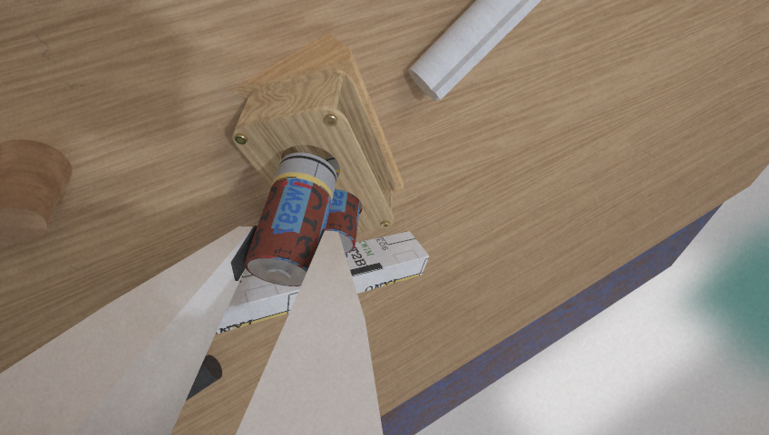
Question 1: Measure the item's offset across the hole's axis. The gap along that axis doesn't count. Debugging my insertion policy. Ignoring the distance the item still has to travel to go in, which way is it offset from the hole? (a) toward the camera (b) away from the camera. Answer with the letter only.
a
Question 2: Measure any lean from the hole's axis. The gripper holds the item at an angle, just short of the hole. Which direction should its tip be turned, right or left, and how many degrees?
Left, 2 degrees
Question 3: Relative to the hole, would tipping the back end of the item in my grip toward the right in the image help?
Yes
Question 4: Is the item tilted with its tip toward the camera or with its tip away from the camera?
It's tilted 2° with its tip toward the camera.
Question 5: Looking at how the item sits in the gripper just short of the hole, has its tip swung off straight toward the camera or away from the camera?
Its tip has swung 2° toward the camera.
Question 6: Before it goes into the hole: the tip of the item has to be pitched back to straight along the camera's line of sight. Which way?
Away from the lens
